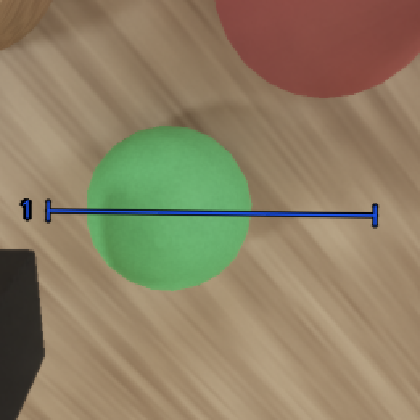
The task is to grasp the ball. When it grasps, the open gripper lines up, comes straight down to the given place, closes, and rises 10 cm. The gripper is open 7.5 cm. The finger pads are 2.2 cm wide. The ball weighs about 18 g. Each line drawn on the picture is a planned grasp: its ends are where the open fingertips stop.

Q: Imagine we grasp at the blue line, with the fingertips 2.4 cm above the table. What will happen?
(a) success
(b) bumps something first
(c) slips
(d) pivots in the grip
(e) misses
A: a
